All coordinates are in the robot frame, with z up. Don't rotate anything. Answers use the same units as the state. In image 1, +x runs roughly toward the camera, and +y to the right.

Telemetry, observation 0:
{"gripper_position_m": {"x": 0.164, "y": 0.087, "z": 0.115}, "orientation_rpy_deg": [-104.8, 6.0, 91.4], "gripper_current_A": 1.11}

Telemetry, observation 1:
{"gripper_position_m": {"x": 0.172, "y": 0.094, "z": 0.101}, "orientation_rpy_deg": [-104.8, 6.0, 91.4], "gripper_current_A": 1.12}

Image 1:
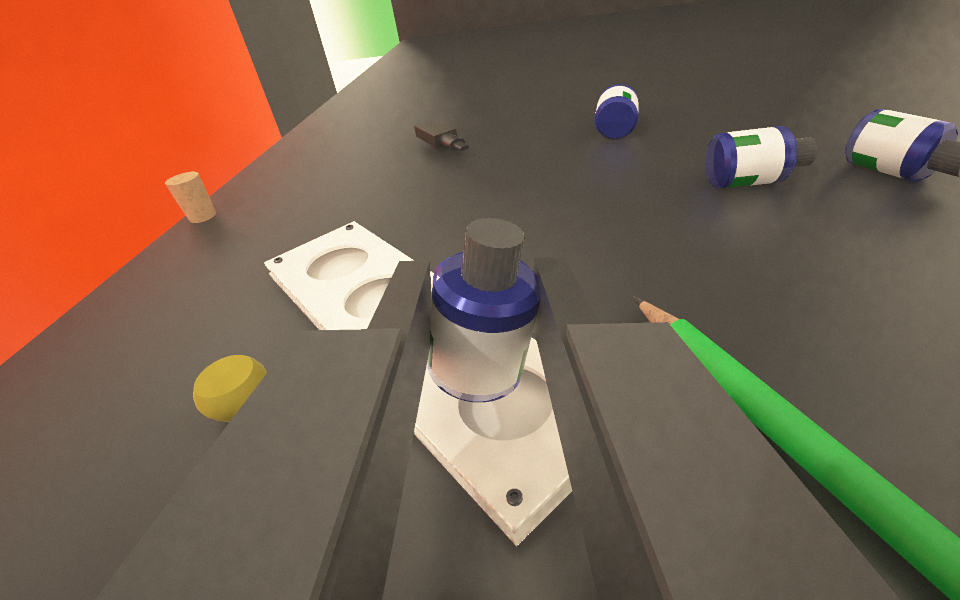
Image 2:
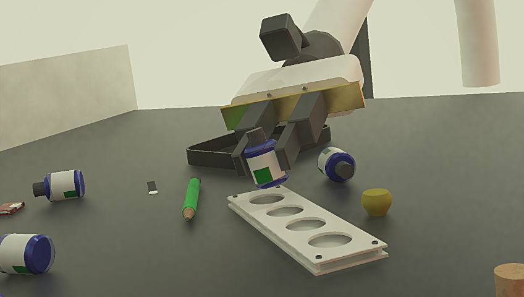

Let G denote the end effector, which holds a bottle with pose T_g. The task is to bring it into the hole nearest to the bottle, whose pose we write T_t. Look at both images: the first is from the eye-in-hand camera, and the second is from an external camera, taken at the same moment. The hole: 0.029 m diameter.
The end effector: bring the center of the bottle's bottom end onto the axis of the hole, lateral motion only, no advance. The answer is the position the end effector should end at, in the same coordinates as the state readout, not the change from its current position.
{"x": 0.173, "y": 0.102, "z": 0.101}
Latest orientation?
[-104.8, 6.0, 91.4]
